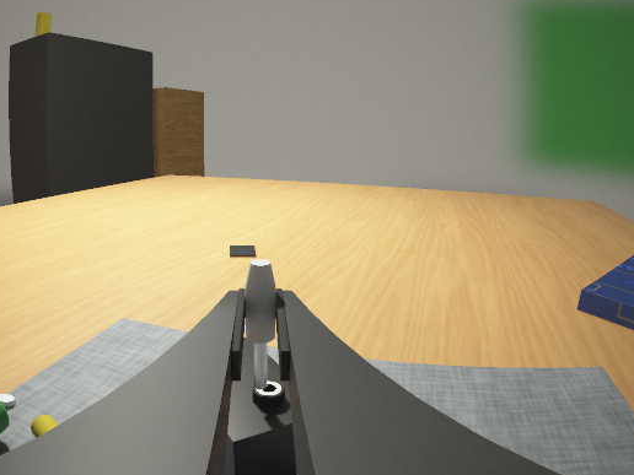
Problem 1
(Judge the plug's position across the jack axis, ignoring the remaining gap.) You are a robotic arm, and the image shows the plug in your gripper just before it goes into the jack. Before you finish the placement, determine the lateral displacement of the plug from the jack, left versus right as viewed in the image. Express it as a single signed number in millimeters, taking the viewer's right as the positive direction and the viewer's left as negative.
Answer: -2.5 mm

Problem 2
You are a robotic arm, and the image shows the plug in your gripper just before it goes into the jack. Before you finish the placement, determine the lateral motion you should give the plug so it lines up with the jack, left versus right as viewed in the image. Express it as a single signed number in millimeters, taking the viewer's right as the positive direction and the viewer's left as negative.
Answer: +2.5 mm

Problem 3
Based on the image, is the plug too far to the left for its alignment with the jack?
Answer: Yes

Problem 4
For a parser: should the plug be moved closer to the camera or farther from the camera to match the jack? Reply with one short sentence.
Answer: It should be moved farther from the camera.
